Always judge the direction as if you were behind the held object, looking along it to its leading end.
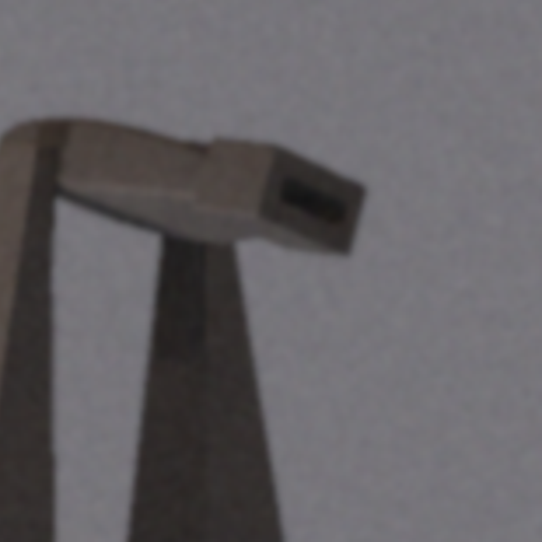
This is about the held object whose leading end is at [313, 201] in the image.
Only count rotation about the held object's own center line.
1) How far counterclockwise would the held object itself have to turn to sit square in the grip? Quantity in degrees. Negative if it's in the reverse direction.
-18
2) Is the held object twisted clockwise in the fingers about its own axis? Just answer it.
No
